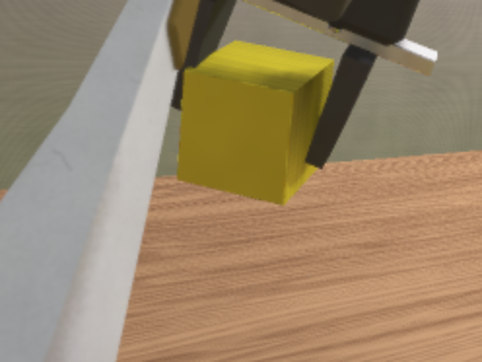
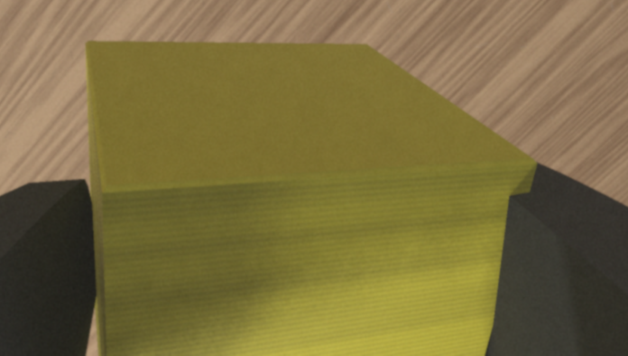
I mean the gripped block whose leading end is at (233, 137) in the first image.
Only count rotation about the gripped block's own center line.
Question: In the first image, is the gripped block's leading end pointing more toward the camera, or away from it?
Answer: Toward
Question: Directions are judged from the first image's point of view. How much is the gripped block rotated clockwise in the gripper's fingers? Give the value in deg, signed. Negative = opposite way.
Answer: -15
